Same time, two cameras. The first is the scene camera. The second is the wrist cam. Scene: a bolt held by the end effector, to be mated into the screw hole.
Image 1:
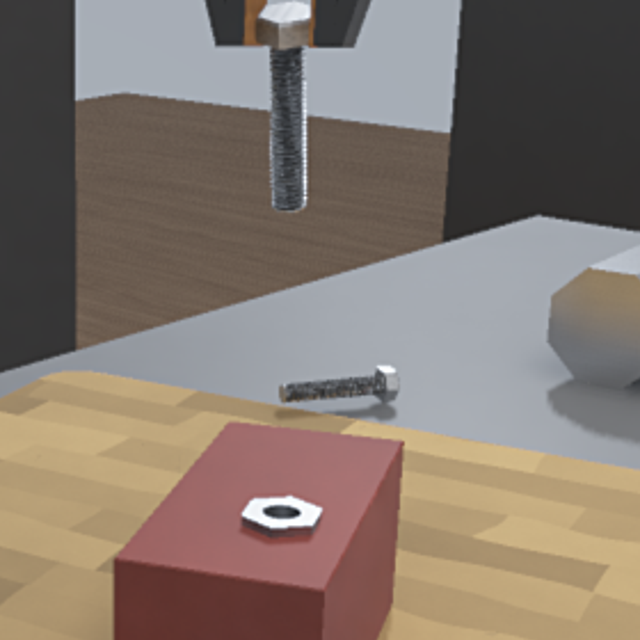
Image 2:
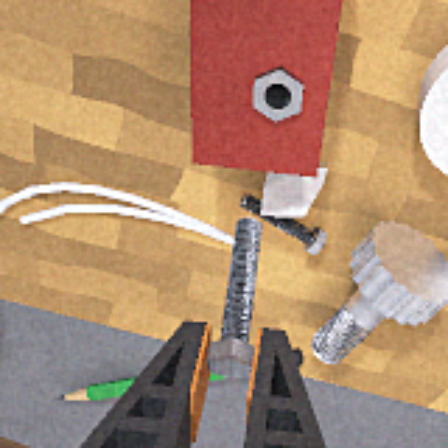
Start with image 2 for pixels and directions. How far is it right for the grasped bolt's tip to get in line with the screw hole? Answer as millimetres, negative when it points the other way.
1.5
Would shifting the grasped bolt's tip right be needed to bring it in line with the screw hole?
Yes
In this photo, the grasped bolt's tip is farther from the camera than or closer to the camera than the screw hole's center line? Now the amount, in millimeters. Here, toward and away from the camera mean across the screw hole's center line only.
Closer, 1.2 mm
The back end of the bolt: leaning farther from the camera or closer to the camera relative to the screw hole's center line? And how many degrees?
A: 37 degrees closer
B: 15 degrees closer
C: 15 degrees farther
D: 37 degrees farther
C
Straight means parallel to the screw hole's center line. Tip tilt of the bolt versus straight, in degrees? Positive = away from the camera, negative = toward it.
-15°
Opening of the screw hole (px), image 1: (281, 512)
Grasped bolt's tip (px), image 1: (288, 205)
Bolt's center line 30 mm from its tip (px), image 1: (287, 42)
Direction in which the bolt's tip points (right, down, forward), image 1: [0.13, 0.81, 0.58]
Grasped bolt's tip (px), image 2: (249, 224)
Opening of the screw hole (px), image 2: (277, 96)
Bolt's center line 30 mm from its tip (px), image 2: (233, 346)
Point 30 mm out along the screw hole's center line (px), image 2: (267, 159)
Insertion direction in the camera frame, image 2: [0.11, -0.75, 0.65]
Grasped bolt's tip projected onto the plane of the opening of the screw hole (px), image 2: (272, 91)
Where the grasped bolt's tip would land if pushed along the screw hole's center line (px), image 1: (275, 508)
